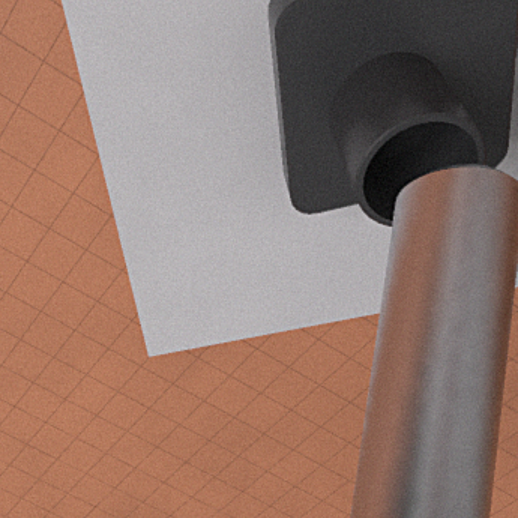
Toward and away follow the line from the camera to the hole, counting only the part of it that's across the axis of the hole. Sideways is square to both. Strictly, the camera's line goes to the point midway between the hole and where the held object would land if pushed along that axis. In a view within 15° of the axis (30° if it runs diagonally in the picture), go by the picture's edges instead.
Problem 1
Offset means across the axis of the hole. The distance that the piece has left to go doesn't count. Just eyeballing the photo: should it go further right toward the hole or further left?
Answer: It should go further left.
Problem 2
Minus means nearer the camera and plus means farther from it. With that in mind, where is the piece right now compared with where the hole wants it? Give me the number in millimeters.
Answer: -6.6 mm
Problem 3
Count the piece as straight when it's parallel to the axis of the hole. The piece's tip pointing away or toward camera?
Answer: toward
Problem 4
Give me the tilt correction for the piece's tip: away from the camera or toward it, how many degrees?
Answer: Away from the camera, 20°
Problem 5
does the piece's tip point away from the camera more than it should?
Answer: no
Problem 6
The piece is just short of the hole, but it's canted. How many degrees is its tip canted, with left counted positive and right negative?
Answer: -26°
